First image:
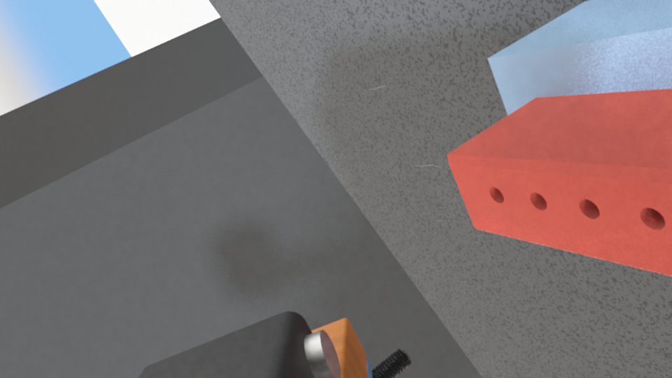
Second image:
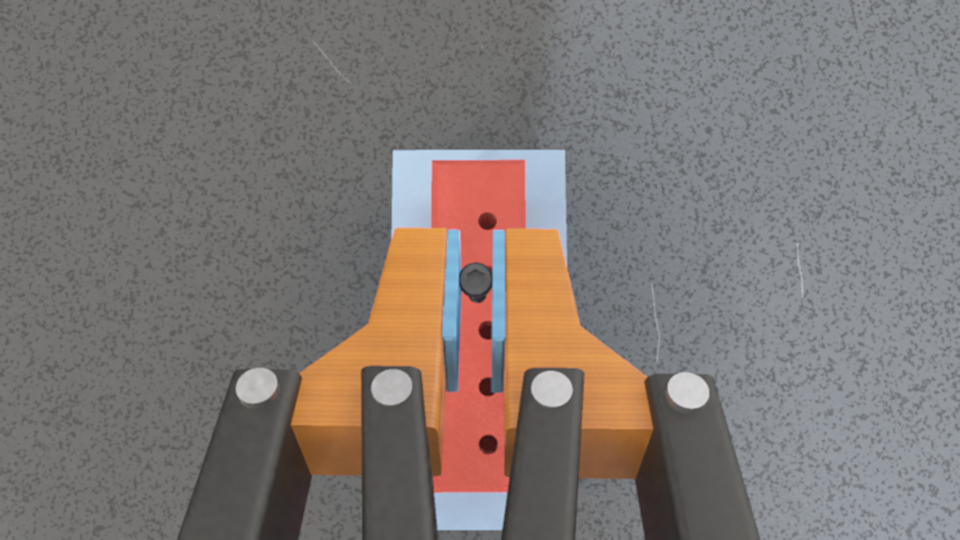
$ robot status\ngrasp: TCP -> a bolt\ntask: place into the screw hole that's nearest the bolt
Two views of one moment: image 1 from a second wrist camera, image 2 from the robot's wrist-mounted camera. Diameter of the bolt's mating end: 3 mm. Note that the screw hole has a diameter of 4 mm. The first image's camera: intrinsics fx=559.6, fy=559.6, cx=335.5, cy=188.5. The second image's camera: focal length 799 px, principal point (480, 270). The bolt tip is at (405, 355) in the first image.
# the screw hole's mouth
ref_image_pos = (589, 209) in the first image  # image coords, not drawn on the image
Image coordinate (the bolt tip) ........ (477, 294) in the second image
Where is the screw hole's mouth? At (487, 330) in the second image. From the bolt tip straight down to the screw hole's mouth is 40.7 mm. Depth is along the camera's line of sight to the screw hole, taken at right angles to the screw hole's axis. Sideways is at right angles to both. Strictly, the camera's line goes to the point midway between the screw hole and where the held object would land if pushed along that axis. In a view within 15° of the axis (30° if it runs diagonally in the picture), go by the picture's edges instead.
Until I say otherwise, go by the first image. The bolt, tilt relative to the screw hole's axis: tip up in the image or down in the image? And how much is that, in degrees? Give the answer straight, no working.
1° up

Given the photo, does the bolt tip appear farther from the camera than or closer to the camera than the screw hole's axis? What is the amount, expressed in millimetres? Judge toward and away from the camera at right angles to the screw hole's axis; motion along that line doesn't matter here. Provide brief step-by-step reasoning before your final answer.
Tip at (405, 355), screw hole at (589, 209)
Gap along the axis ≈ 40.7 mm
Pushed straight in, it lands at (582, 216)
Its miss has a component of 9.9 px farther from the camera
Scale that way ≈ 3.75 px/mm
Offset = 9.9 / 3.75 = 2.6 mm
Final answer: 2.6 mm farther
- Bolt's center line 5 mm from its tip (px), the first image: (379, 376)
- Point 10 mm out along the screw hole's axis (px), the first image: (549, 240)
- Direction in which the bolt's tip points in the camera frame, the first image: [0.79, -0.50, 0.35]
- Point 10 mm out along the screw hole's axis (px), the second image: (488, 325)
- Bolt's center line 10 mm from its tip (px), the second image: (476, 286)
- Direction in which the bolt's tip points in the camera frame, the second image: [0.01, 0.15, 0.99]
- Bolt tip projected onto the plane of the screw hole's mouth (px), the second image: (478, 320)
